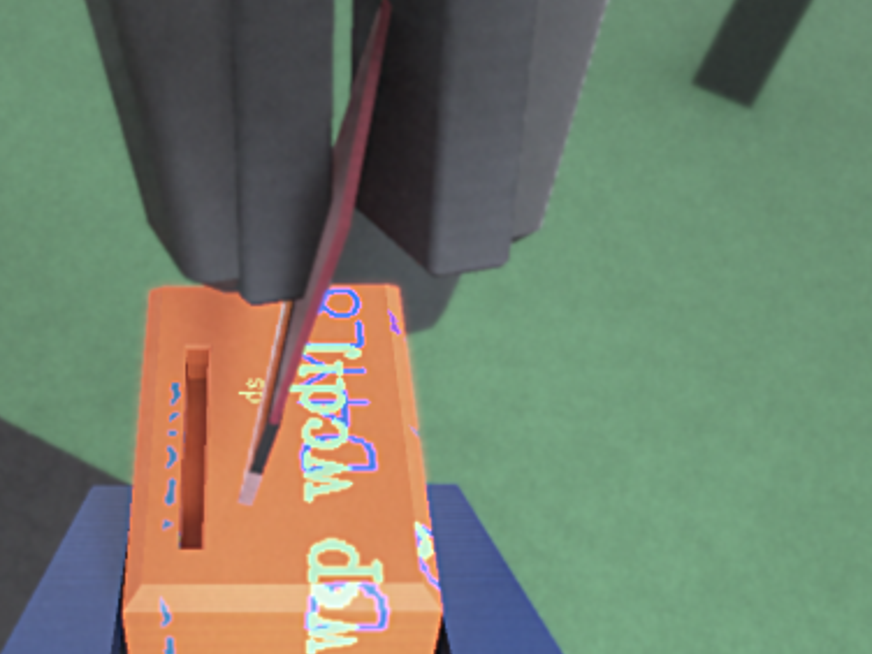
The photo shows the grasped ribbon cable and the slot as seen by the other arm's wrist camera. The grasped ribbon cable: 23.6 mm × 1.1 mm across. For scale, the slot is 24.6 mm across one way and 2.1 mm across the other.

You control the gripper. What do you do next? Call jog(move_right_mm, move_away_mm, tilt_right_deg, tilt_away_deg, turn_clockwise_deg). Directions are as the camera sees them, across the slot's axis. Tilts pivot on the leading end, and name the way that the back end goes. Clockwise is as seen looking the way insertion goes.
jog(-6.5, 2.9, -11, 9, -10)
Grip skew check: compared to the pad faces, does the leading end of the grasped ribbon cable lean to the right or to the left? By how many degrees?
left, 6 degrees
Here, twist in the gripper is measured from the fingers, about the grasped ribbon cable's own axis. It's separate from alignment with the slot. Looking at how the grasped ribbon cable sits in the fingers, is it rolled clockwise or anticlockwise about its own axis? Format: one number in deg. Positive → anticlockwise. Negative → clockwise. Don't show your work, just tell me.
-27
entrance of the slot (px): [193, 439]
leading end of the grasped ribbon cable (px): [270, 385]
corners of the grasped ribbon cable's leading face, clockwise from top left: [287, 280], [299, 283], [251, 506], [237, 502]
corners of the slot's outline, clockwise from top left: [186, 346], [208, 346], [202, 547], [176, 547]
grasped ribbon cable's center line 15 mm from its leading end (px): [317, 248]
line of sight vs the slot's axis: 45 degrees
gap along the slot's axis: 8.5 mm
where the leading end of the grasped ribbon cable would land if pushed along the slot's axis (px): [270, 460]
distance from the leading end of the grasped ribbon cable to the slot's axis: 7.1 mm
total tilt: 15 degrees
